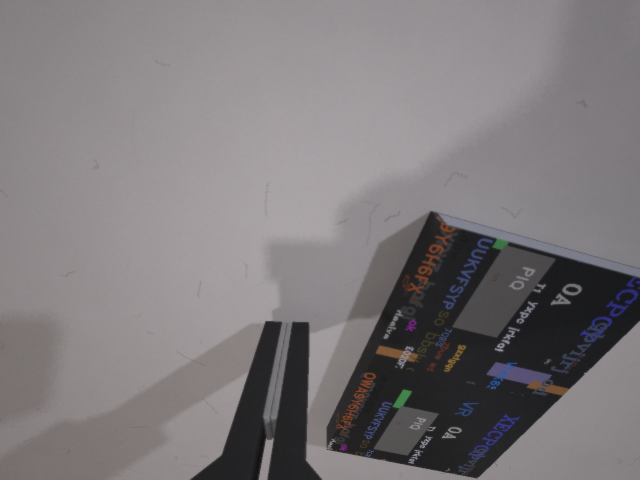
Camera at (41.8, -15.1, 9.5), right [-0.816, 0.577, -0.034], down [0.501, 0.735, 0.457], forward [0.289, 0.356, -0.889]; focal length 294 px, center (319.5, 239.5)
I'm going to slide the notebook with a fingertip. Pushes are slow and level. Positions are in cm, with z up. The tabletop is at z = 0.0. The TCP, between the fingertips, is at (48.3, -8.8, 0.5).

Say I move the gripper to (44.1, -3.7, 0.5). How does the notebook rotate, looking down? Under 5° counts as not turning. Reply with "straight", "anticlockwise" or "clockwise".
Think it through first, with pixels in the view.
The push goes from (287, 332) to (437, 364).
In the view, it goes mostly right.
The center of mass is at (459, 373).
The push's line passes through the center of mass.
Pushing right, through the center of mass, slides it with almost no turn.
Answer: straight

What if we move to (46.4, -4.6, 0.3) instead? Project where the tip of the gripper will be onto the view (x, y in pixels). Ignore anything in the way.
(380, 369)
